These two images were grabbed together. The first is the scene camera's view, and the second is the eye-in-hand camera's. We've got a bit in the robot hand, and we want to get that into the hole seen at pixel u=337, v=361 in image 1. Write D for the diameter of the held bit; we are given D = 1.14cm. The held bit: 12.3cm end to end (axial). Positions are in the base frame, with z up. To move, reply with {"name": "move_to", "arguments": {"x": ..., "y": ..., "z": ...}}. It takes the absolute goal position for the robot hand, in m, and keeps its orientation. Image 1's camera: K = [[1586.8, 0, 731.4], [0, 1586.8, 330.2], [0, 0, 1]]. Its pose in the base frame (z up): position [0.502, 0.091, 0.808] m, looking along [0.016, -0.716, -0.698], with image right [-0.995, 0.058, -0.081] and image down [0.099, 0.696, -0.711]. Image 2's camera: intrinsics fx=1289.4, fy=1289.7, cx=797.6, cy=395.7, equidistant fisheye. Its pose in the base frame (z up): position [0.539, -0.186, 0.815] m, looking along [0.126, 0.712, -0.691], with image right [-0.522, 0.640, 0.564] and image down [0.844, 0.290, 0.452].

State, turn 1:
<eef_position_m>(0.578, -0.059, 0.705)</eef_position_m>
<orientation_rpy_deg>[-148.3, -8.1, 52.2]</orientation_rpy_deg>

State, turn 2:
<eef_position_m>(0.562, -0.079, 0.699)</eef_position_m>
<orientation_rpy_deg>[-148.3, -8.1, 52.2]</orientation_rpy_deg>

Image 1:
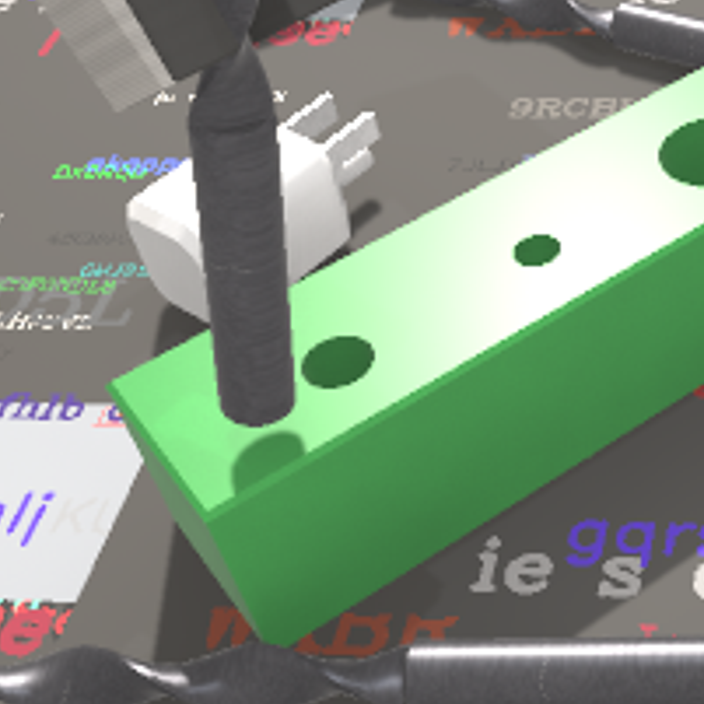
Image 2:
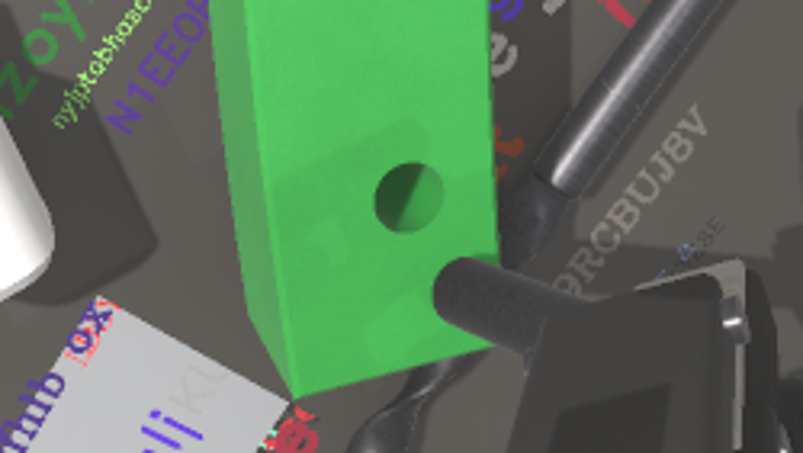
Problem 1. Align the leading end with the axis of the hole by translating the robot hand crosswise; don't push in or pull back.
{"name": "move_to", "arguments": {"x": 0.553, "y": -0.092, "z": 0.699}}
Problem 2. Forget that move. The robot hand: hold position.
{"name": "move_to", "arguments": {"x": 0.562, "y": -0.079, "z": 0.699}}
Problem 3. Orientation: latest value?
[-148.3, -8.1, 52.2]
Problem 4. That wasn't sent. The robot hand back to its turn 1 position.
{"name": "move_to", "arguments": {"x": 0.578, "y": -0.059, "z": 0.705}}
